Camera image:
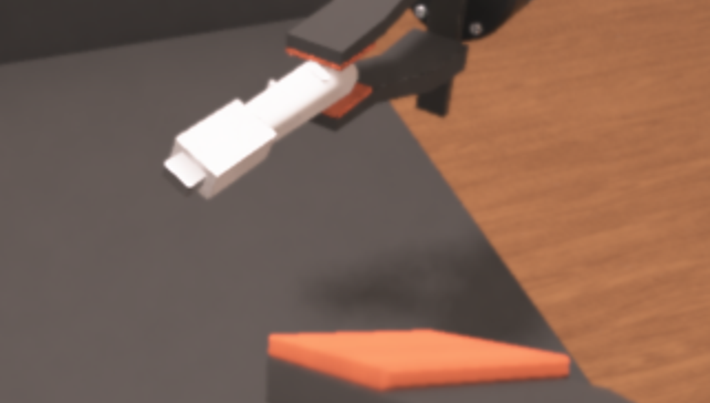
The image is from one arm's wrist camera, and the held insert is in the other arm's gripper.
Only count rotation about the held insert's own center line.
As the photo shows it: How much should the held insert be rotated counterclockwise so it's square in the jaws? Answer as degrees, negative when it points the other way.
21
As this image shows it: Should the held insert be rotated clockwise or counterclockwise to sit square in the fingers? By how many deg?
counterclockwise, 21°
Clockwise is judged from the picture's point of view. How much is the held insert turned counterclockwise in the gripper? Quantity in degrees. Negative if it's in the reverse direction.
-21
